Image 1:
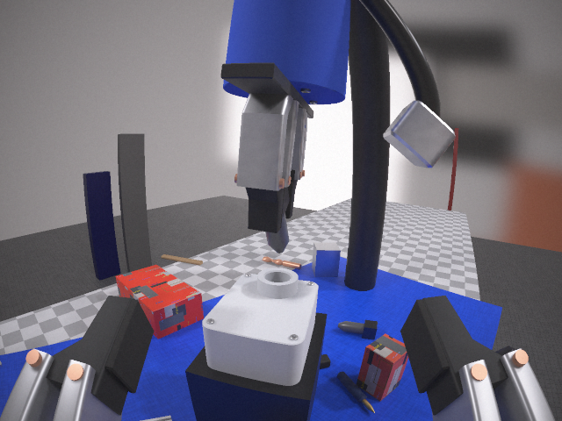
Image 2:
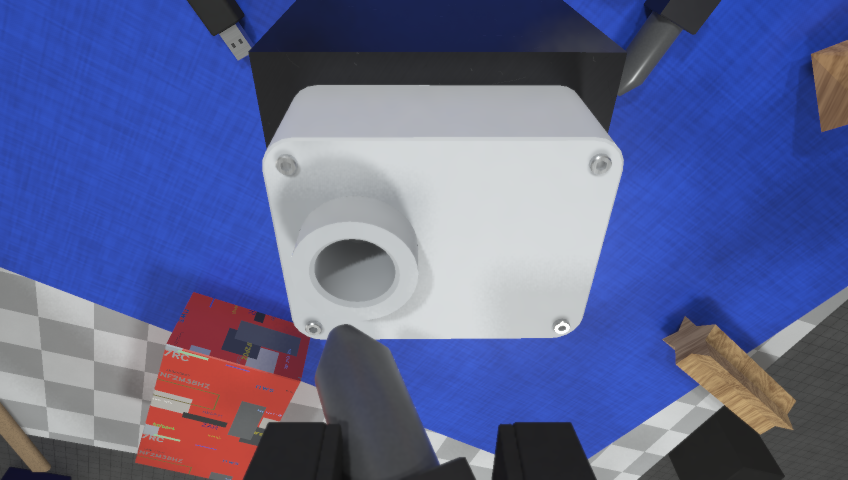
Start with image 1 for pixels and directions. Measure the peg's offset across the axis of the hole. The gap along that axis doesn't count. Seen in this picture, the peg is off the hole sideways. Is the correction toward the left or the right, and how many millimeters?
Toward the left, 0.9 mm

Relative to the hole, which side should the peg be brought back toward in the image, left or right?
Left

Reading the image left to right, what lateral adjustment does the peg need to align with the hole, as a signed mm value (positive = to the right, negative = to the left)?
-0.9 mm

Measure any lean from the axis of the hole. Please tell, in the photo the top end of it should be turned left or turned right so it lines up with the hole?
right

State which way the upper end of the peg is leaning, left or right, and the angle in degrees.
Left, 9.3 degrees

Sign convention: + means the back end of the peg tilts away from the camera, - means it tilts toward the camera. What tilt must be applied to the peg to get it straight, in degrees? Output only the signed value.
+19.7

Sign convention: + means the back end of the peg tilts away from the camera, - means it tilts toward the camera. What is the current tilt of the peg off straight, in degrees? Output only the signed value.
-19.7

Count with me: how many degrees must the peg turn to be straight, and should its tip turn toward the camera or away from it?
19.7 degrees, toward the camera.
